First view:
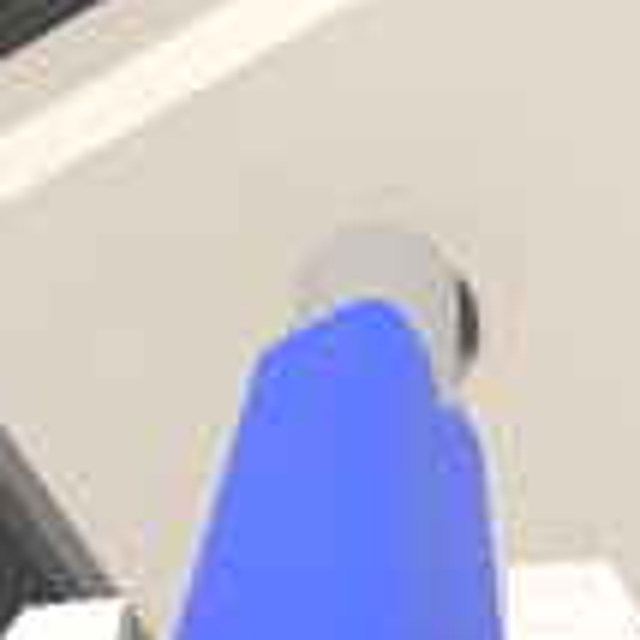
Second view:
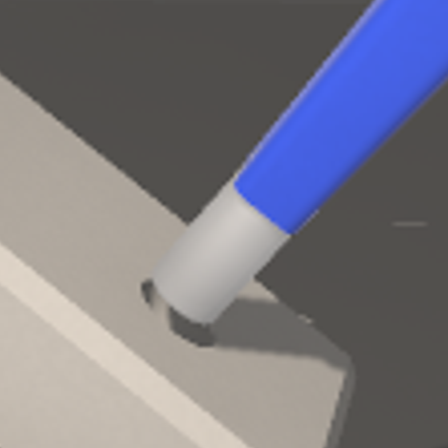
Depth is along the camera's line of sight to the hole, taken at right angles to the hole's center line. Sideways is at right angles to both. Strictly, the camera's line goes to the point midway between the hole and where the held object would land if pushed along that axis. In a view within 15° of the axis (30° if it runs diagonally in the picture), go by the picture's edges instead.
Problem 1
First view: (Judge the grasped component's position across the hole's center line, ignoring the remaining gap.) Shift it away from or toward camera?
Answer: Away
